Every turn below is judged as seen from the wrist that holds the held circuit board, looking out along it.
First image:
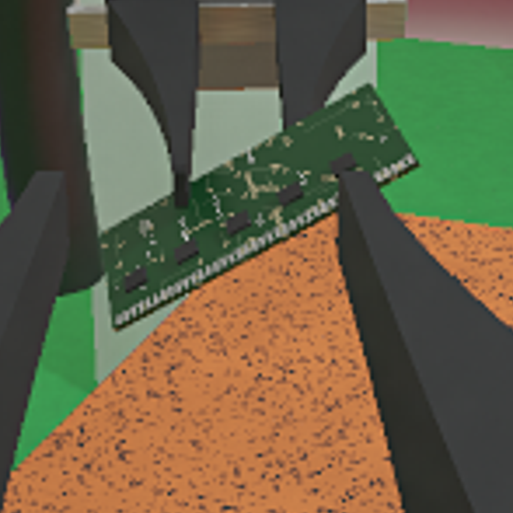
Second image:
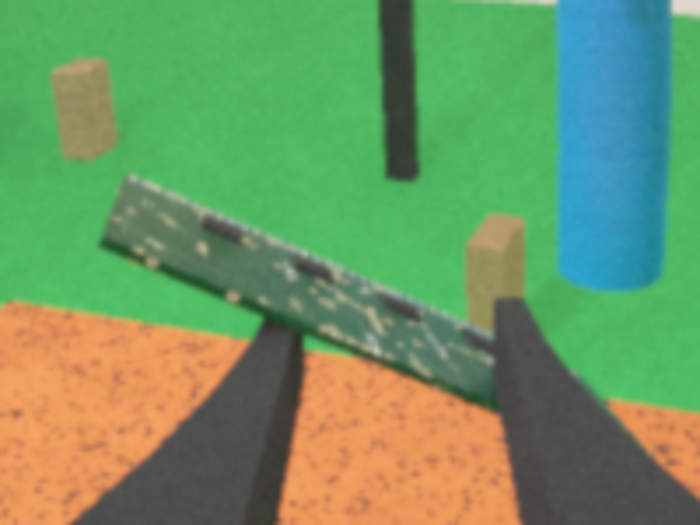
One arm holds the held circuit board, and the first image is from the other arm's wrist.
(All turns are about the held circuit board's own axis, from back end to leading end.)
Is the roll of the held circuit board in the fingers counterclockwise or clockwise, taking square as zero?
clockwise
